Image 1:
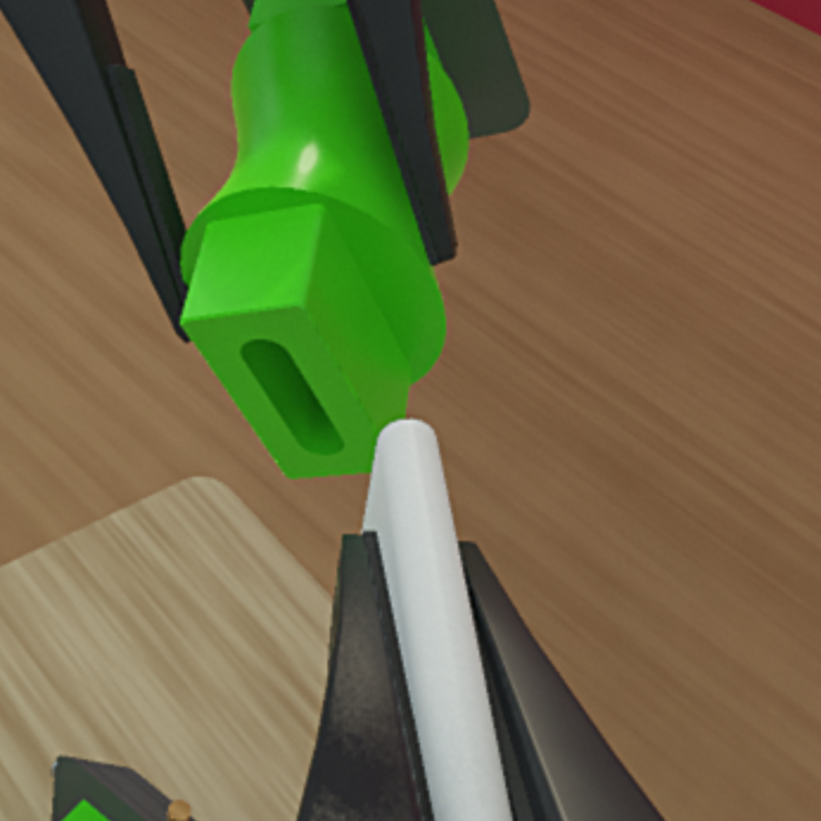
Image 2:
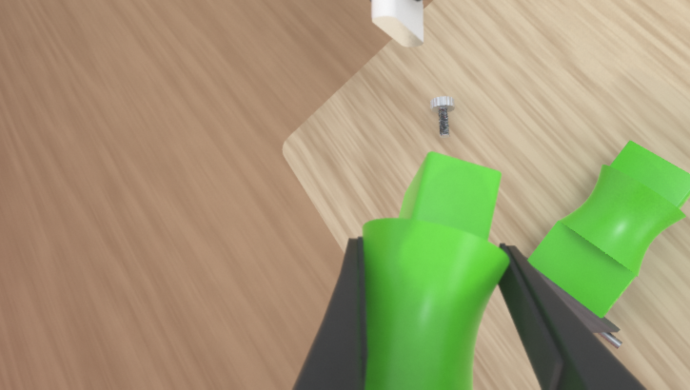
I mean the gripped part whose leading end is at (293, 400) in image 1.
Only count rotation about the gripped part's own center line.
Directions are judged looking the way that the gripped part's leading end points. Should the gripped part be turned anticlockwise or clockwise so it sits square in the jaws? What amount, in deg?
1° anticlockwise
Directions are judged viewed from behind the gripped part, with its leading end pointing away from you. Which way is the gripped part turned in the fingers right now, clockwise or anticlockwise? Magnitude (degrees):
1° clockwise
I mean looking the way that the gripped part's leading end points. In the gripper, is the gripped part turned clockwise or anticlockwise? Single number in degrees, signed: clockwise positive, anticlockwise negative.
1
